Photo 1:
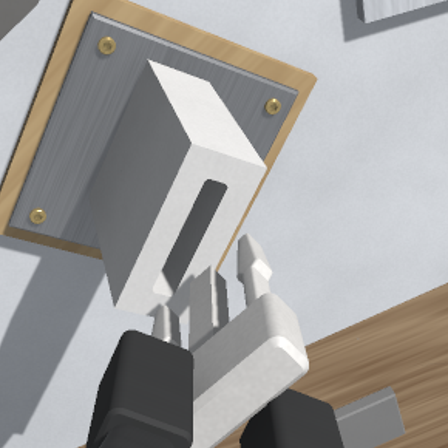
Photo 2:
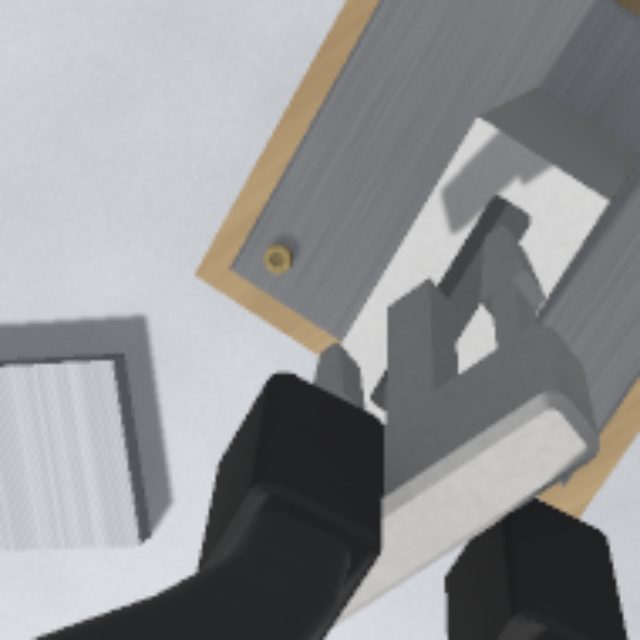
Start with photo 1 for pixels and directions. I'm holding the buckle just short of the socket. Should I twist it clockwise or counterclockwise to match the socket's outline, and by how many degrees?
Counterclockwise, 23 degrees.
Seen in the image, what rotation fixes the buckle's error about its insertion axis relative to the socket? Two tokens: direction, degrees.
anticlockwise 23
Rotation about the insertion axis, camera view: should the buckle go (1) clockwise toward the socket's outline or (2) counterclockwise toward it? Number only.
2
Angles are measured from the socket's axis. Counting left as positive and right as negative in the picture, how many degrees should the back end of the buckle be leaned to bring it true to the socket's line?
-9°
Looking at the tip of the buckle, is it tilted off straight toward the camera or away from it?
Away
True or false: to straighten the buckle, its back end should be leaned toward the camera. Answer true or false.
false
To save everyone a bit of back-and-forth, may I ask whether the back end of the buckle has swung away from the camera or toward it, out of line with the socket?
Toward
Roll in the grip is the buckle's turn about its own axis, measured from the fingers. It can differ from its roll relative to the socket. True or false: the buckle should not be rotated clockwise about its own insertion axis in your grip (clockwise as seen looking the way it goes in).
True
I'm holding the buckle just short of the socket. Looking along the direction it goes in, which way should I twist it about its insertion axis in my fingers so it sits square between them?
Counterclockwise
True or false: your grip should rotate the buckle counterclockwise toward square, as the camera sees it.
True
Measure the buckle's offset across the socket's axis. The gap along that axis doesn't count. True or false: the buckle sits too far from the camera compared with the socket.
True
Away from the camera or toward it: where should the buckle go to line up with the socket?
Toward it
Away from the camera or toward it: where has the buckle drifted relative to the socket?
Away from it
